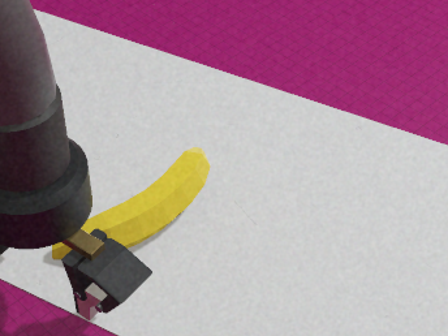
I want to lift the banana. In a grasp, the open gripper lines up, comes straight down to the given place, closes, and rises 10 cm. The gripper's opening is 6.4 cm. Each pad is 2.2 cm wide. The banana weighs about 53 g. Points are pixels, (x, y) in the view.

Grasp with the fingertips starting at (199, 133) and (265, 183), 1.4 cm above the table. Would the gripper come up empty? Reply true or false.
true
